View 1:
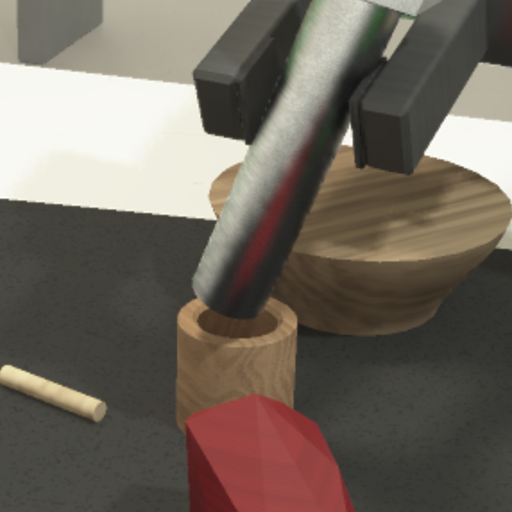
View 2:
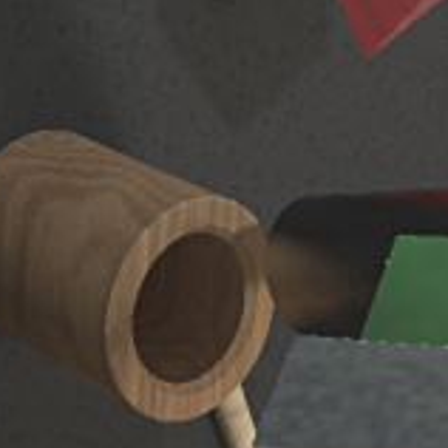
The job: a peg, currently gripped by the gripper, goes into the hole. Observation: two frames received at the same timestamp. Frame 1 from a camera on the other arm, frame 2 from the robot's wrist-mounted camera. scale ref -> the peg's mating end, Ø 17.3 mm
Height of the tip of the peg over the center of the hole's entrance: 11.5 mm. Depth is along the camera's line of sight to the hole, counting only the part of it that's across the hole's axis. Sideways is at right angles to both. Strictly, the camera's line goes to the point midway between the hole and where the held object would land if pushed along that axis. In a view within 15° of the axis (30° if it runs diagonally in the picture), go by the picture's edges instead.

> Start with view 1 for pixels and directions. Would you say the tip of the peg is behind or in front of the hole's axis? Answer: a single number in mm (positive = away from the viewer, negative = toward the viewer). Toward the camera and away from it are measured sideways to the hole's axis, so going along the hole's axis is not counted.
-11

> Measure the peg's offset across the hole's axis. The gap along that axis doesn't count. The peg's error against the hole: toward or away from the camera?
Toward
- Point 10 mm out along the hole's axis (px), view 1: (238,278)

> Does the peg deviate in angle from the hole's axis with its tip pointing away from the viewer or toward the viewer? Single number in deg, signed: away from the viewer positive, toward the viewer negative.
+11

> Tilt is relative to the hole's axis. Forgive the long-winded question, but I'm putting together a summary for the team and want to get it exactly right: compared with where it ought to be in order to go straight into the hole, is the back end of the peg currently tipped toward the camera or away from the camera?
Toward
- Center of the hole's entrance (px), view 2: (198,312)
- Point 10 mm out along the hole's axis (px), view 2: (264,342)
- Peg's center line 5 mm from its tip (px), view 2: (355,269)
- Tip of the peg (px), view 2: (325,269)
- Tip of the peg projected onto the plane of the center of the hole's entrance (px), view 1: (227,339)
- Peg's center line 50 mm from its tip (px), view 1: (310,109)
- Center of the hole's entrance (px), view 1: (237,317)

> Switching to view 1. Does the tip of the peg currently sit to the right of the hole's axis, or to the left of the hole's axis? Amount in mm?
Left, 2 mm

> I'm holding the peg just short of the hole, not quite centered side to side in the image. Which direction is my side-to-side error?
Leftward.

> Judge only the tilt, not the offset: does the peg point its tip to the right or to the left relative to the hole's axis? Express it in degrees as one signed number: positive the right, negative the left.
-18

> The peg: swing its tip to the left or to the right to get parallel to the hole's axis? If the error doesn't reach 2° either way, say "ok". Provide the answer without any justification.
Right
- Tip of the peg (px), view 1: (228,293)
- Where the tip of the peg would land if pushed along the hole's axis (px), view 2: (248,239)
